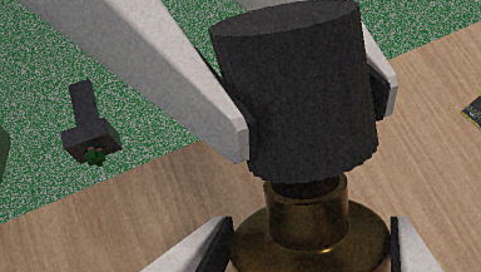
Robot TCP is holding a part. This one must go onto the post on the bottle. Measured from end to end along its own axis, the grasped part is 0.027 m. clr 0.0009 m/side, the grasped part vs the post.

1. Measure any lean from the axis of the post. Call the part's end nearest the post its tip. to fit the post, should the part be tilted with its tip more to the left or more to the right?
left

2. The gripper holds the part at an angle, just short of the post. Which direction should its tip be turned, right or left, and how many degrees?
Left, 7.1 degrees

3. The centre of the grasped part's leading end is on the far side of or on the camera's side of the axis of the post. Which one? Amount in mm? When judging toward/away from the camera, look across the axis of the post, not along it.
8.6 mm to the camera's side

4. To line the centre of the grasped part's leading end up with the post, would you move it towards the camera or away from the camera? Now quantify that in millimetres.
8.6 mm away
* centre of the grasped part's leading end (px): (313, 151)
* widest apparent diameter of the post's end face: 85 px
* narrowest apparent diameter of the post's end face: 43 px
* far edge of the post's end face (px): (304, 160)
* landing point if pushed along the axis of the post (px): (317, 200)
